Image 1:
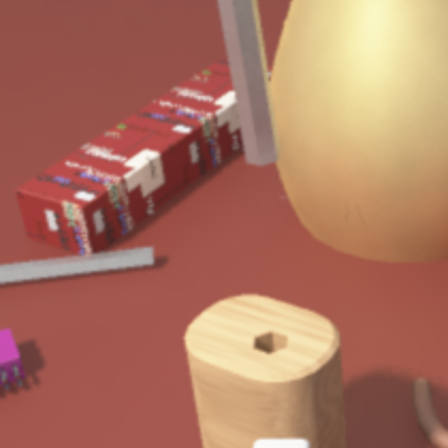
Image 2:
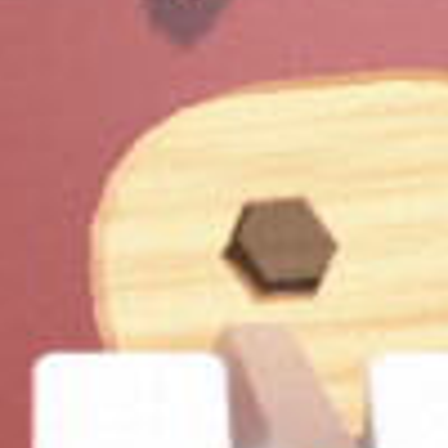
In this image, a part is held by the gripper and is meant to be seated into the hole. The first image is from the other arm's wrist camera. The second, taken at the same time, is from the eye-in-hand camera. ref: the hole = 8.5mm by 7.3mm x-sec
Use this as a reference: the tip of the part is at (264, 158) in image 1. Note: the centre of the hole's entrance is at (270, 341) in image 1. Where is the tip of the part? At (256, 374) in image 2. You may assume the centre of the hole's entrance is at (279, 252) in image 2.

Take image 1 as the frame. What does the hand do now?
Swing the part's rear end 3° to the right and 5° nearer to the camera, pivoting on its tip. Turn it 6° anticlockwise, as seen from its rear end. Move the part 2.7 mm to the left and 3.4 mm nearer to the camera. Then slide it straight in.
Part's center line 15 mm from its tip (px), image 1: (251, 86)
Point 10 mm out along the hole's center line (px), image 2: (273, 262)
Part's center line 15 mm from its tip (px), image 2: (270, 407)
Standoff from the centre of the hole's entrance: 43.4 mm
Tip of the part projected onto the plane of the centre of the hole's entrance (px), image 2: (285, 312)
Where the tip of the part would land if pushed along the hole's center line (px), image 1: (281, 331)
